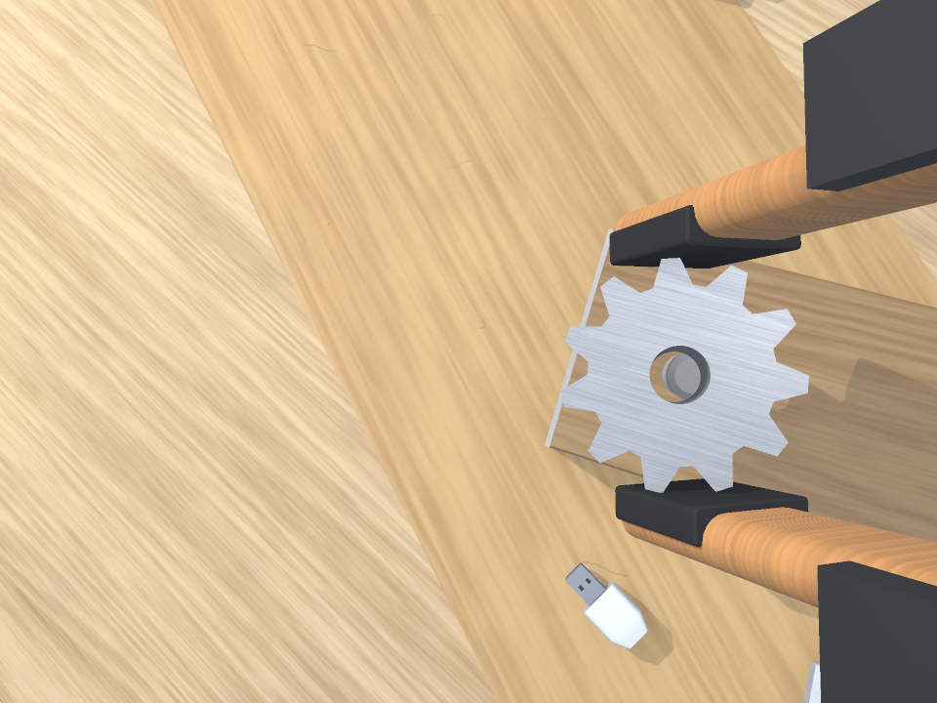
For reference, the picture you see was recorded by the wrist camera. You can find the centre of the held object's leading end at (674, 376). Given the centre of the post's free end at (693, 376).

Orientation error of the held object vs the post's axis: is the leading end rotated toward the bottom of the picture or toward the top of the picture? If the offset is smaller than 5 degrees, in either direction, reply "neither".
neither

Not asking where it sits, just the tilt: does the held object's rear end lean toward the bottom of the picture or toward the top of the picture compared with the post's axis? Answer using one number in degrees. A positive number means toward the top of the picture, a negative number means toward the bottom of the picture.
2

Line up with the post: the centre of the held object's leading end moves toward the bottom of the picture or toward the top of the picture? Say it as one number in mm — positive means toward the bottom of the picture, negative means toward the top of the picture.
-0.2
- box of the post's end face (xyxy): [675, 358, 711, 393]
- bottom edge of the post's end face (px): (693, 393)
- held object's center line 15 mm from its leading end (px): (677, 375)
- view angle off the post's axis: 5 degrees
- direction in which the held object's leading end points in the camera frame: [0.23, 0.04, 0.97]
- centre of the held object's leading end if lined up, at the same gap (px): (694, 376)
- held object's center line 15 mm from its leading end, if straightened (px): (679, 377)
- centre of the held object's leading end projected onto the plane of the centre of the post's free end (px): (673, 376)
